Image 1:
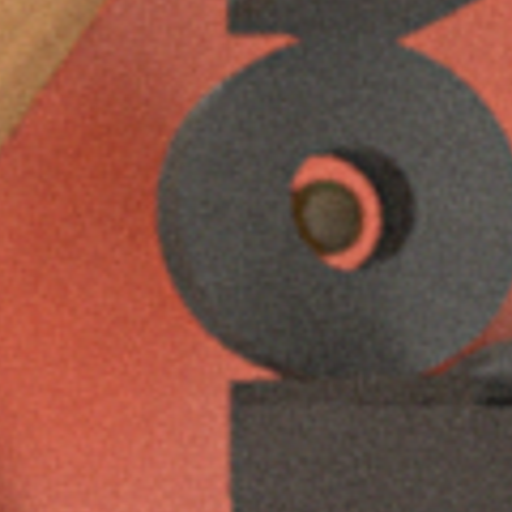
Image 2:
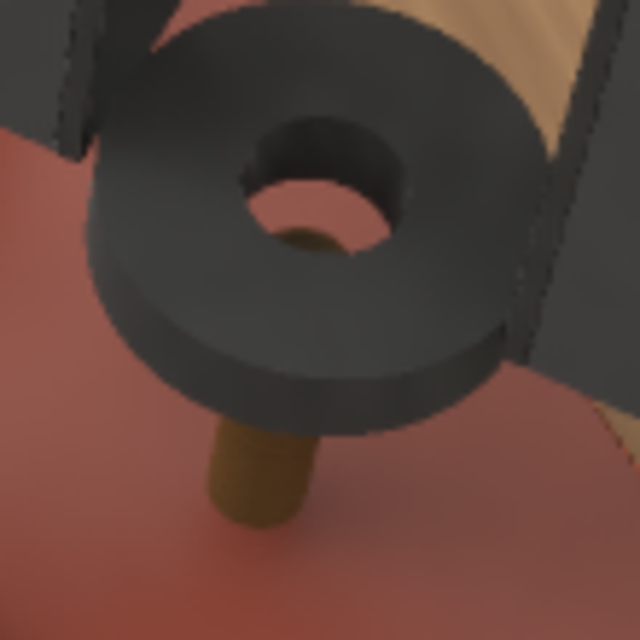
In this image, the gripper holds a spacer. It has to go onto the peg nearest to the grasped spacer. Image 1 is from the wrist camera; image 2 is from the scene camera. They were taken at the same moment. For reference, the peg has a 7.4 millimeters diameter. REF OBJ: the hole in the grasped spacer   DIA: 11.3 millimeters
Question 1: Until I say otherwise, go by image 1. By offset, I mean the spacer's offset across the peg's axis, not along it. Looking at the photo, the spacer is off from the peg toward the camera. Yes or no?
Yes
